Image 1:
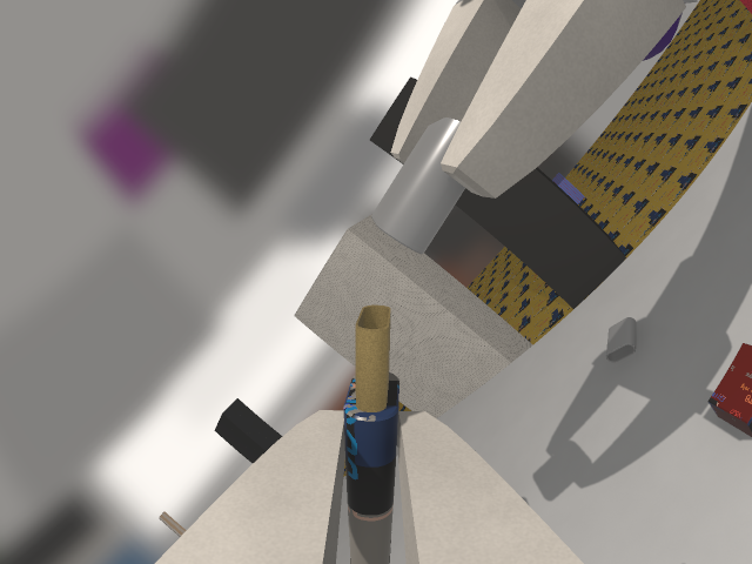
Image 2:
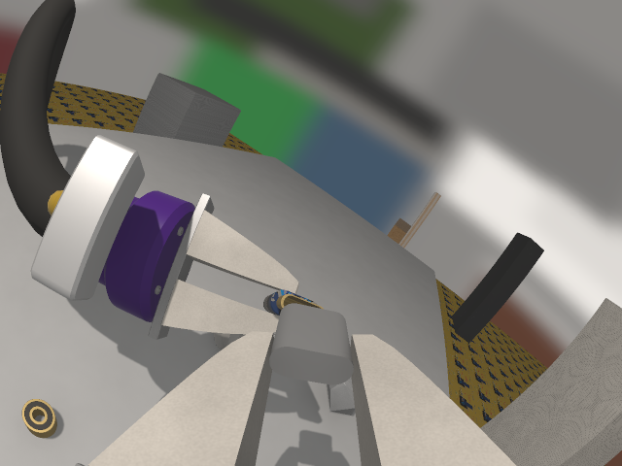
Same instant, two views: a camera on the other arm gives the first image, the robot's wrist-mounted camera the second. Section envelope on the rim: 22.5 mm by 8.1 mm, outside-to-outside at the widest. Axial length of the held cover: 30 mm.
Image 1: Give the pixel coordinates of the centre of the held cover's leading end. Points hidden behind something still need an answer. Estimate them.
[394, 233]
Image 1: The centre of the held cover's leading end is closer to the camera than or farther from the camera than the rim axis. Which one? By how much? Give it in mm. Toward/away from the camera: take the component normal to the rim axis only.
farther, 1.8 mm
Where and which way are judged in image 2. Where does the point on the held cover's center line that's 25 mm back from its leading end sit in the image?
[311, 358]
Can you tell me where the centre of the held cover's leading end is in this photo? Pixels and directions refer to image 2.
[312, 320]
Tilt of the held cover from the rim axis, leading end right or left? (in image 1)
left
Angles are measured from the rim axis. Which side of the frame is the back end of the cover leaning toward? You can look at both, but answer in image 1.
Right
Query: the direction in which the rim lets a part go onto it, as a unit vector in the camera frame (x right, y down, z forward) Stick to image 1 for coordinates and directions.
[-0.01, 0.98, 0.20]
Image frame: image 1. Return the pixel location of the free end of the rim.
[374, 316]
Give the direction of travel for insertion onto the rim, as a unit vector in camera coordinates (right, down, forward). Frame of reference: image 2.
[-0.21, 0.25, 0.95]
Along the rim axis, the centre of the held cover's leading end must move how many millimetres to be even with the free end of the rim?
21.3 mm
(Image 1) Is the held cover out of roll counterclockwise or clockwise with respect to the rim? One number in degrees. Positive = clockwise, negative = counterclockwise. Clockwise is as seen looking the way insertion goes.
-11
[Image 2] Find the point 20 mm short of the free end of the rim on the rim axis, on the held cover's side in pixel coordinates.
[311, 308]
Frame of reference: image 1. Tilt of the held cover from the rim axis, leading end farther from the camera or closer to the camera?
farther
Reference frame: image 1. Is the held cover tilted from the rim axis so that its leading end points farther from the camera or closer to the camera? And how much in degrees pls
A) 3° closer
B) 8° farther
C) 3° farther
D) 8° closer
C
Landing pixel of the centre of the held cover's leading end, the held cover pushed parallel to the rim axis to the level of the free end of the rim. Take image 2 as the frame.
[303, 318]
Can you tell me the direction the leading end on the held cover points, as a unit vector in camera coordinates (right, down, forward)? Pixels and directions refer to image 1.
[-0.52, 0.82, 0.22]
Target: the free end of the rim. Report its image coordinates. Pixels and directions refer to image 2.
[303, 308]
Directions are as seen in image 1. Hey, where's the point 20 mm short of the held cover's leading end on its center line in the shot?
[436, 167]
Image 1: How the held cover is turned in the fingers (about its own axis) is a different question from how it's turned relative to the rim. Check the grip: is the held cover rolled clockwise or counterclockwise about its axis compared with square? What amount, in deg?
clockwise, 12°
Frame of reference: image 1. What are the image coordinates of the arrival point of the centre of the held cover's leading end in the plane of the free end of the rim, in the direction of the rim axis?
[392, 314]
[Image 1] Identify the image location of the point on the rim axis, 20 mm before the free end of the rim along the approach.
[375, 239]
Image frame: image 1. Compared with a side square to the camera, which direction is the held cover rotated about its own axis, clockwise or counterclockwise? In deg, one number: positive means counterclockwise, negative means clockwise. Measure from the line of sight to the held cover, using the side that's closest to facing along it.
12
